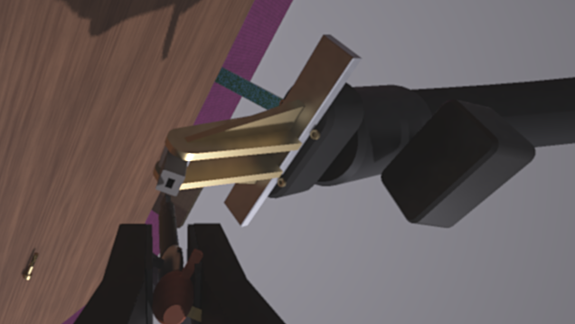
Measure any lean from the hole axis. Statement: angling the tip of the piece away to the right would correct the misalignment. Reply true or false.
true

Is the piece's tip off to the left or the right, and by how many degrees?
The left, 7°

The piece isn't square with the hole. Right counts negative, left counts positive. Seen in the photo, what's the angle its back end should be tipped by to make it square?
7°

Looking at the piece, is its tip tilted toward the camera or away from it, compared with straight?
away

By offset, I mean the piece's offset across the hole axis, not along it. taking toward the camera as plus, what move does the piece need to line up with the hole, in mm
+6 mm

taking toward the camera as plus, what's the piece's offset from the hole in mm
-6 mm

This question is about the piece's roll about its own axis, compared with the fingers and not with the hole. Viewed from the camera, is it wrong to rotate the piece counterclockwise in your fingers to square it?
No

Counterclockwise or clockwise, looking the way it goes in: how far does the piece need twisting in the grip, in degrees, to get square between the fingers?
counterclockwise, 26 degrees
